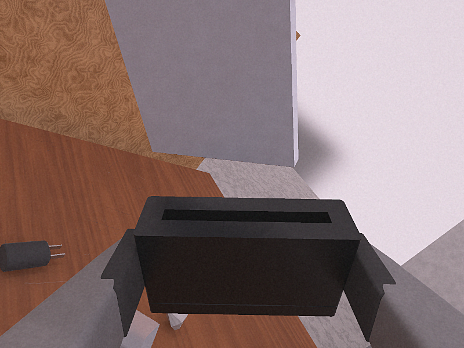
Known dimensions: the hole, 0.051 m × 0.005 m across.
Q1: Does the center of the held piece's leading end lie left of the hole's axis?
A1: yes
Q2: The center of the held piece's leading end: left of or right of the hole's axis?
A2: left
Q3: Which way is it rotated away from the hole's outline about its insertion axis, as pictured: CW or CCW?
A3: CW
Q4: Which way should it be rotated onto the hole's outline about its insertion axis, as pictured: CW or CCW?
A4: CCW
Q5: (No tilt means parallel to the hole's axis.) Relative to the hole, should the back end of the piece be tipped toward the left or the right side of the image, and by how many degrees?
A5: Toward the right side, 9 degrees
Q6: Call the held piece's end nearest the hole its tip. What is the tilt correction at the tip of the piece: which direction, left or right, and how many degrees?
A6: Left, 9°
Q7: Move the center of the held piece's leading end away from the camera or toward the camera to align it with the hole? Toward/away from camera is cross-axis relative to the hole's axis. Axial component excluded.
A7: toward
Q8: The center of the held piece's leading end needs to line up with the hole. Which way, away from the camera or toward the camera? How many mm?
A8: toward, 14.6 mm
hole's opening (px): (246, 216)
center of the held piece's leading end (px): (218, 155)
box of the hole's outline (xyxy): [161, 209, 332, 223]
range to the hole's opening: 9.3 cm
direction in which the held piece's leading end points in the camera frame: [0.14, 0.83, 0.54]
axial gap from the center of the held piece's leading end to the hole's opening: 12.8 mm
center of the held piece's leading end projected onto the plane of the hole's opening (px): (219, 188)
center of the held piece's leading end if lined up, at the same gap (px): (248, 181)
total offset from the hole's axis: 17.2 mm
